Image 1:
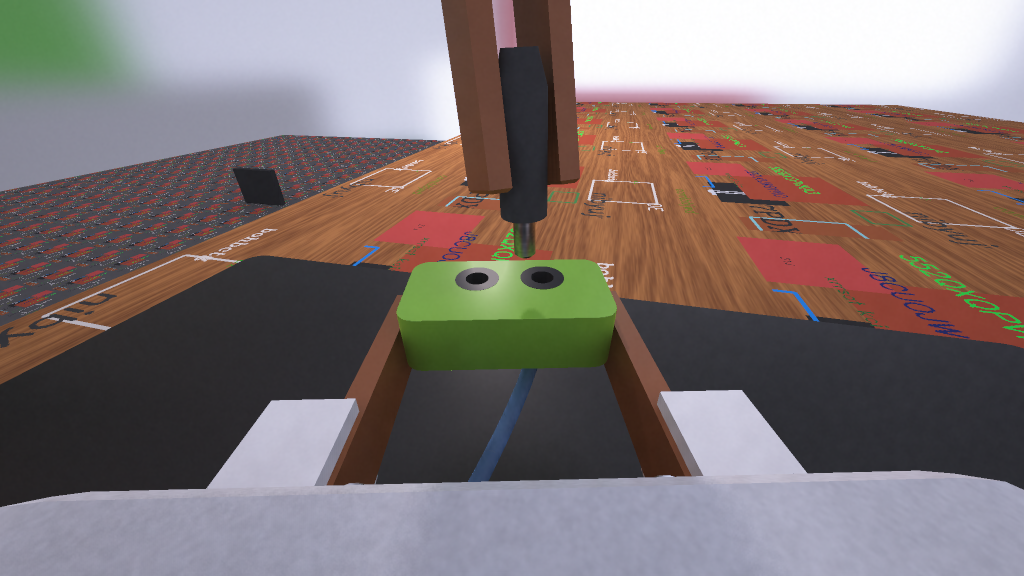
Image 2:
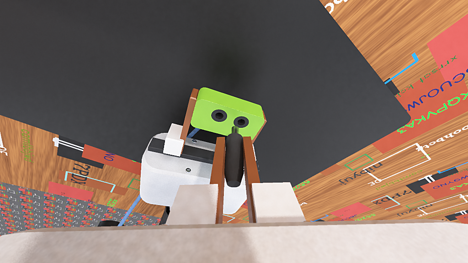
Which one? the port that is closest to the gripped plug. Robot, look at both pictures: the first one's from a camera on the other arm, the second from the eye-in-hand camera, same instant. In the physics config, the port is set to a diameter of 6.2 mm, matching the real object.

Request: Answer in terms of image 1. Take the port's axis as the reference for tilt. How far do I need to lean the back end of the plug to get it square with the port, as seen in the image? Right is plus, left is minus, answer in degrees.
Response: 2°

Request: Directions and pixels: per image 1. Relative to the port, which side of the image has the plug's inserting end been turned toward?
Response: Right

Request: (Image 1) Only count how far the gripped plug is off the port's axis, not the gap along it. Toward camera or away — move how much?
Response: 1.3 mm away from the camera.

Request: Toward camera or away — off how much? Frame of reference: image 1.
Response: 1.3 mm toward the camera.

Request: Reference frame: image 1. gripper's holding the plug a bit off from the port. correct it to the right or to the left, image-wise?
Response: to the right

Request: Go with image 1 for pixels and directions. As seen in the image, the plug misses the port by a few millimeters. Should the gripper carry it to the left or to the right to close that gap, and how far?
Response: To the right, 4.7 mm
